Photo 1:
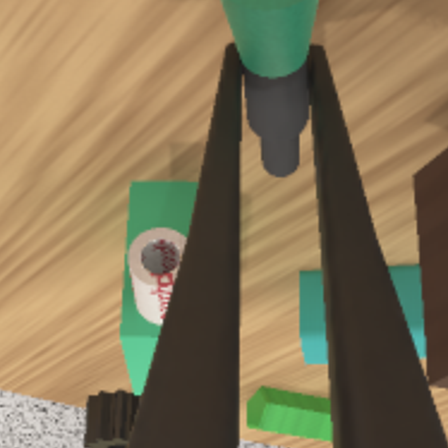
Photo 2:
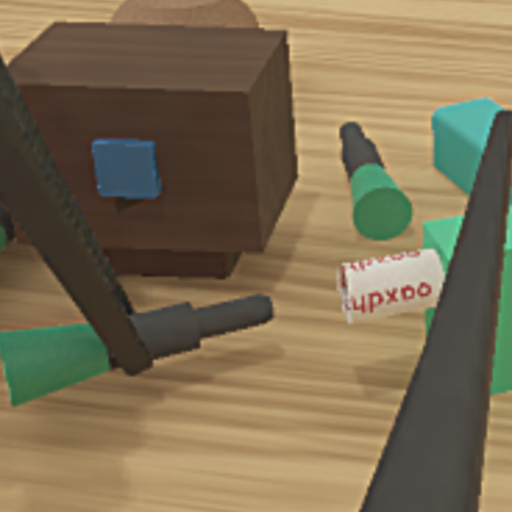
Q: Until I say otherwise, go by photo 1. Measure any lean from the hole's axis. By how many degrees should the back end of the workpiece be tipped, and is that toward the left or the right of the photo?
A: 5°, toward the right.

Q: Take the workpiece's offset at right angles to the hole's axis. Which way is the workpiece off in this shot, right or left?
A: It's off to the right.

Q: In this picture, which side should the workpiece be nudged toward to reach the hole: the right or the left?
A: It should be nudged toward the left.

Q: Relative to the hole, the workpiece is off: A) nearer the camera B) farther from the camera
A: B

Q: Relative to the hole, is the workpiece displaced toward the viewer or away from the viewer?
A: Away from the viewer
